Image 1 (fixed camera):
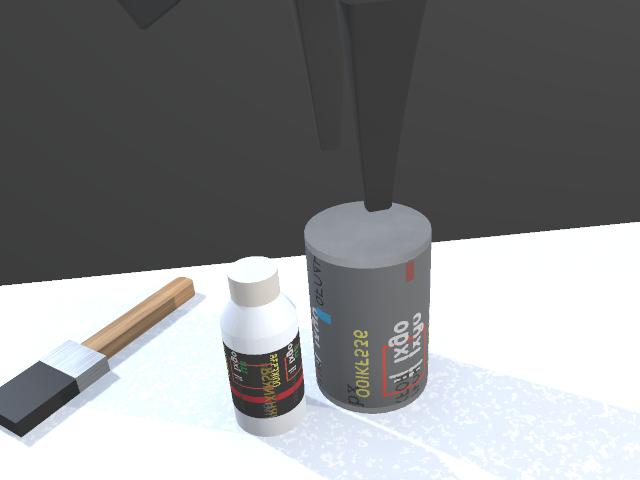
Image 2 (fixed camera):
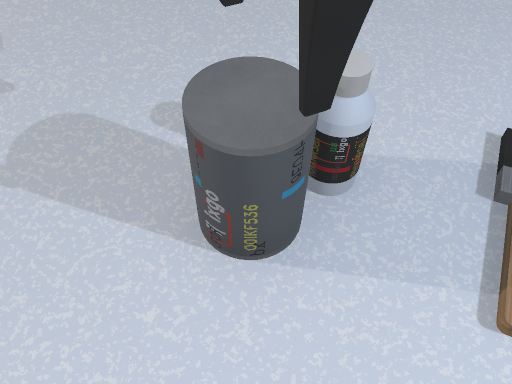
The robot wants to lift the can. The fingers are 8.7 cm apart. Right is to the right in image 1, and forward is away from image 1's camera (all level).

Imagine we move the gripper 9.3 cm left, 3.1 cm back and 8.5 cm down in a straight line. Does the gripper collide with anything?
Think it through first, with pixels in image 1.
Path of the gripper's tip: [351, 175] to [201, 338]
Height above the table: 14.2 cm to 5.7 cm
Nothing is in the way.
Answer: No
